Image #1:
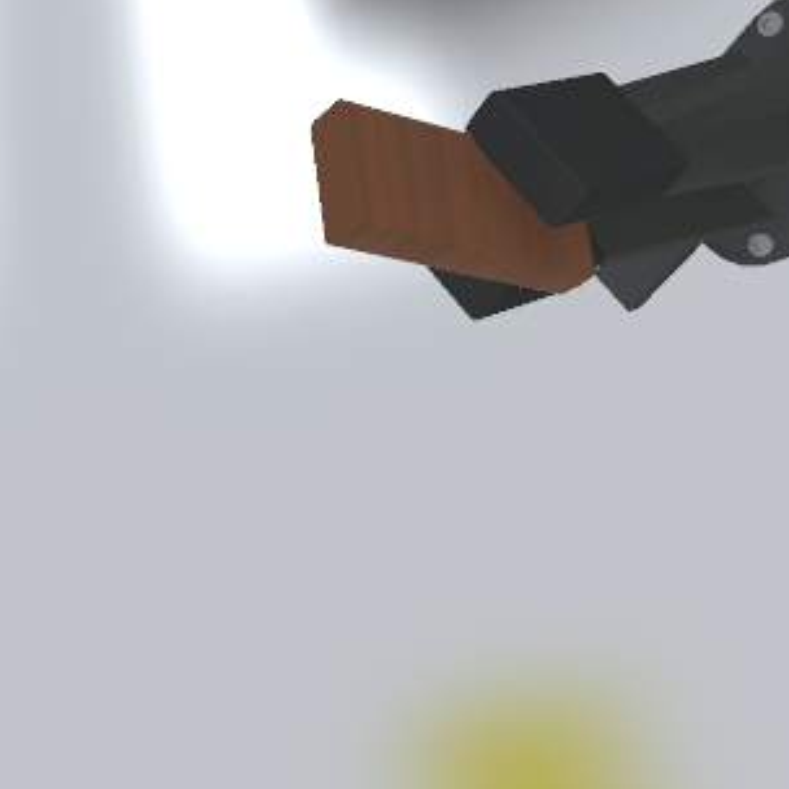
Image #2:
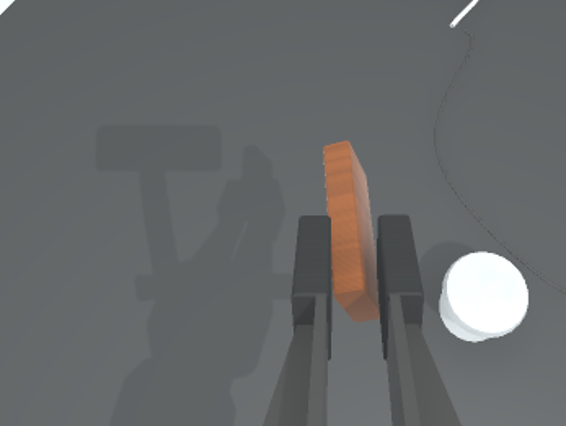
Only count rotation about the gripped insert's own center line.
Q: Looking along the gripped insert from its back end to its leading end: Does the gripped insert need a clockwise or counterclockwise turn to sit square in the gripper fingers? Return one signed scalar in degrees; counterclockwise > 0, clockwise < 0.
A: -17
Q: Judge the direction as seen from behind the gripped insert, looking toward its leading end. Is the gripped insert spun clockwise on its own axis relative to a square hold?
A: No
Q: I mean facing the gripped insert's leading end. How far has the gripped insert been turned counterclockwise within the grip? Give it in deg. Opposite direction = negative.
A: -17
